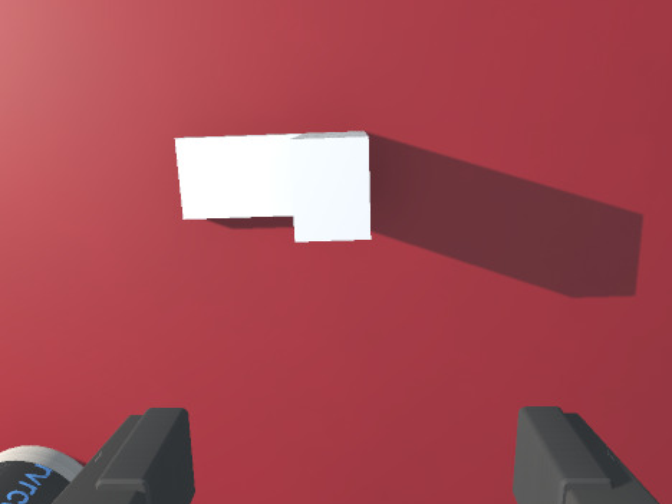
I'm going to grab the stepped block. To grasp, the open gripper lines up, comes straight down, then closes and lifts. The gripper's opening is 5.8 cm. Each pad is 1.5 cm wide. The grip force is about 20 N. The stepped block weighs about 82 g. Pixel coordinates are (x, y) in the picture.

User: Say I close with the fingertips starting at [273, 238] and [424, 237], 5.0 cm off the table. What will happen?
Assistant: It's held firmly, and lifts cleanly.
